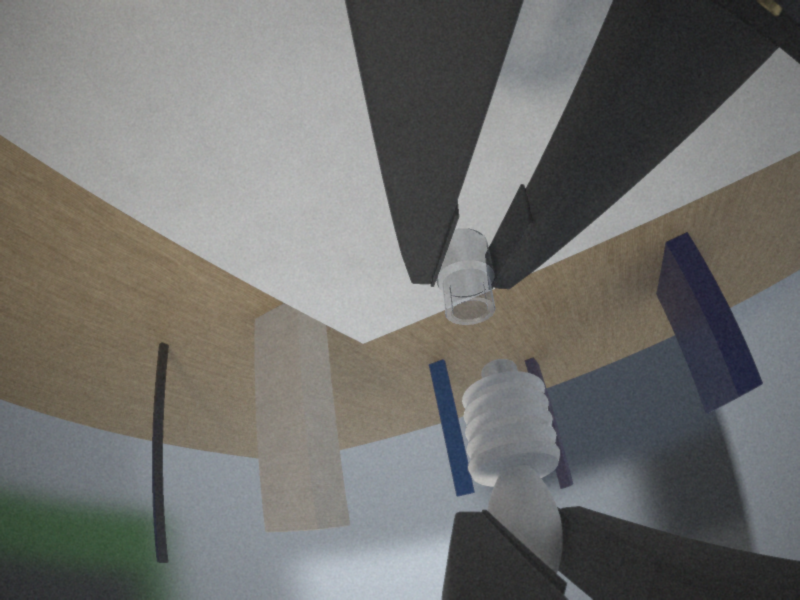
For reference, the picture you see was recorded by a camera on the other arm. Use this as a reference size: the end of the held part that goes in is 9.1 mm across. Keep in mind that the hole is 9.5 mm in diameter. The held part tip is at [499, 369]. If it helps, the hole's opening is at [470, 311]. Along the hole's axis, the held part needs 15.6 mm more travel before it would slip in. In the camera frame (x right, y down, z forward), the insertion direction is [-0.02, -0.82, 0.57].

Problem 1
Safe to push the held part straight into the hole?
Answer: Not yet. Swing the held part's back end 13.1° away from the viewer, pivoting on its tip. Shift the held part 0.0051 m to the left and 0.0043 m toward the viewer. Then guide it straight in.

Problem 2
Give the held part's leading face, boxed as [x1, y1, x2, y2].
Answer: [482, 358, 515, 379]

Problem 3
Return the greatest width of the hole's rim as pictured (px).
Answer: 36 px

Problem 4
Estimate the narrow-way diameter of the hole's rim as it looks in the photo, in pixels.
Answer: 19 px

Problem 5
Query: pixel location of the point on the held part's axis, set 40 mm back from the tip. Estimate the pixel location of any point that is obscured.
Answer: [523, 526]

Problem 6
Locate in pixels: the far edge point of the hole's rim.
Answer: [472, 320]

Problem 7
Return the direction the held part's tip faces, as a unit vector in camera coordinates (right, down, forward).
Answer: [0.02, -0.67, 0.74]

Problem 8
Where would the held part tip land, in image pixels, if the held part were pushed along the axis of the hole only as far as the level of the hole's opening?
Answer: [490, 317]

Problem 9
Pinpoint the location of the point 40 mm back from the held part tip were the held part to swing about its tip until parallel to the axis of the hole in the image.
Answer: [517, 532]
